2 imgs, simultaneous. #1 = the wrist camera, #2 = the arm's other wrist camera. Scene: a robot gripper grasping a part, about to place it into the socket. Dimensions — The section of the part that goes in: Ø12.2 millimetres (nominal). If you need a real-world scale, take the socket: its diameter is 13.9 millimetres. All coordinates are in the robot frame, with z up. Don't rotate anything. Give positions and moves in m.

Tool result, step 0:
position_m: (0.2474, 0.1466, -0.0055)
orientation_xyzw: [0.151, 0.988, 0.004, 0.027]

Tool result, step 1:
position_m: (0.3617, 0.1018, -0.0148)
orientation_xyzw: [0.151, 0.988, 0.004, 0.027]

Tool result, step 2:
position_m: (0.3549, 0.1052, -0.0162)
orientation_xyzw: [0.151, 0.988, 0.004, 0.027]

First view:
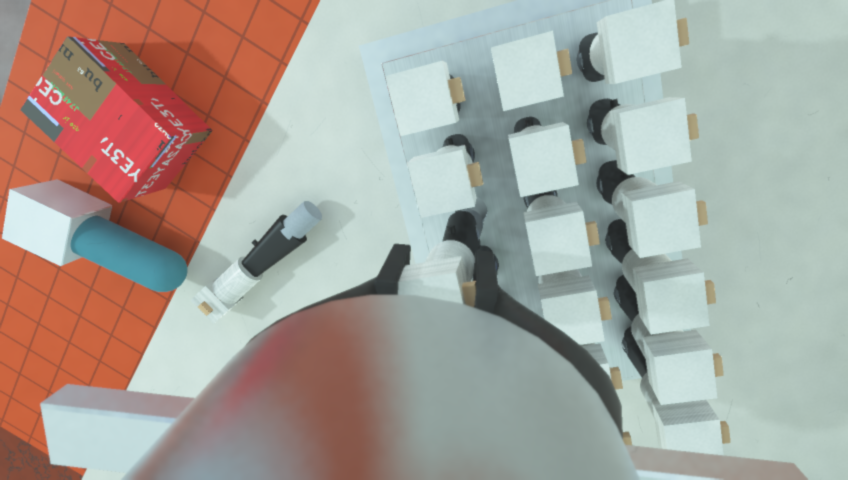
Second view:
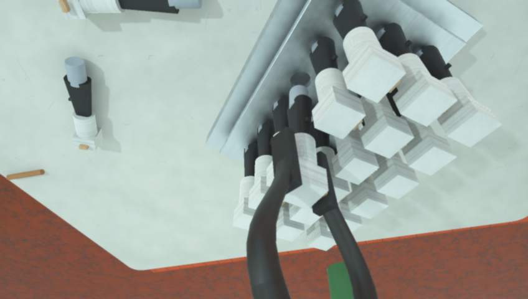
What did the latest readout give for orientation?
[0.151, 0.988, 0.004, 0.027]
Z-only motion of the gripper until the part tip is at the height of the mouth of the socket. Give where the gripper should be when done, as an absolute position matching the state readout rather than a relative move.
(0.3549, 0.1052, -0.0275)
